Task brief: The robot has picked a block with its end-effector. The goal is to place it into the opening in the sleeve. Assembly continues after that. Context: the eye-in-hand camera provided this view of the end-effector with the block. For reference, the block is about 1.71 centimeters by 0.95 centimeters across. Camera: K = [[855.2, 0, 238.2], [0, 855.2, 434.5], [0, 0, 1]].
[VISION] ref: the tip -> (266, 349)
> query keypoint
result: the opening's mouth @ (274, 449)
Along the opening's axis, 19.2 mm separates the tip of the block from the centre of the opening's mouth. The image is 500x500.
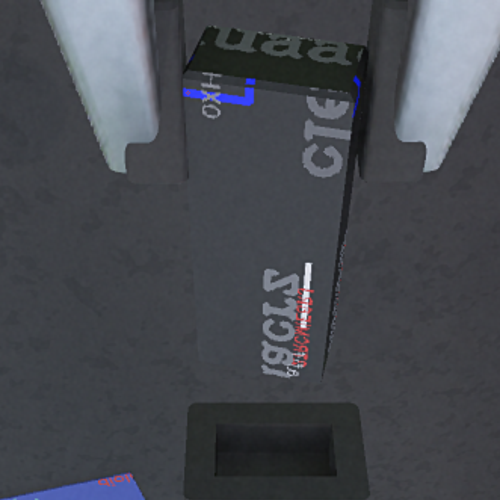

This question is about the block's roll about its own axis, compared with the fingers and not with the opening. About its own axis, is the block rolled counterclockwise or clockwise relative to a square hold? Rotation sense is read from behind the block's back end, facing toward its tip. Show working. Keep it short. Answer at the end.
Across its tip, its midline runs from (211, 339) to (322, 359)
Square in the fingers, that would run from (210, 349) to (323, 349)
So it's rolled about 14° clockwise
So: Clockwise
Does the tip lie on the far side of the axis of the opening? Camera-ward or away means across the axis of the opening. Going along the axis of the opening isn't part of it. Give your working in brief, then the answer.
Tip at (266, 349), opening at (274, 449)
Gap along the axis ≈ 19.2 mm
Pushed straight in, it lands at (263, 440)
Its miss has a component of 8.0 px away from the camera
Scale that way ≈ 4.82 px/mm
Offset = 8.0 / 4.82 = 1.7 mm
So: Yes
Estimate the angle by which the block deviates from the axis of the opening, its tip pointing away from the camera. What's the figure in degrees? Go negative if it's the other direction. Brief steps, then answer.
Tip at (266, 349)
30 mm back along its center line: (273, 171)
If it were straight, that would be at (273, 153)
The difference has a component of 16.6 px towards the camera
At about 4.72 px/mm, that's 16.6 / 4.72 = 3.5 mm
Its back end leans asin(3.5 / 30) = 7° that way, so its tip points away from the camera
So: 7
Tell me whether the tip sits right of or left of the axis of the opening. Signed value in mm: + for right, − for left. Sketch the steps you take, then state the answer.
Tip at (266, 349), opening at (274, 449)
Gap along the axis ≈ 19.2 mm
Pushed straight in, it lands at (263, 440)
Its miss has a component of 11.5 px left
Scale that way ≈ 6.42 px/mm
Offset = 11.5 / 6.42 = 1.8 mm
So: -1.8
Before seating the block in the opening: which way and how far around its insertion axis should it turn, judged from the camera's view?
counterclockwise 14°
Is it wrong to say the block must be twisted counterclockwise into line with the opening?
No
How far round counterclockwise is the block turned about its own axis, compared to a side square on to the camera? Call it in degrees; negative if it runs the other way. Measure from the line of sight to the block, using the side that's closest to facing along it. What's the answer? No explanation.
-11
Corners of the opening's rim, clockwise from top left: (216, 423), (331, 423), (337, 476), (214, 476)
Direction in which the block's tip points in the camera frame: [0.00, 0.58, 0.82]
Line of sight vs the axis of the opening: 41°
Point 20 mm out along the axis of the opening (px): (279, 353)
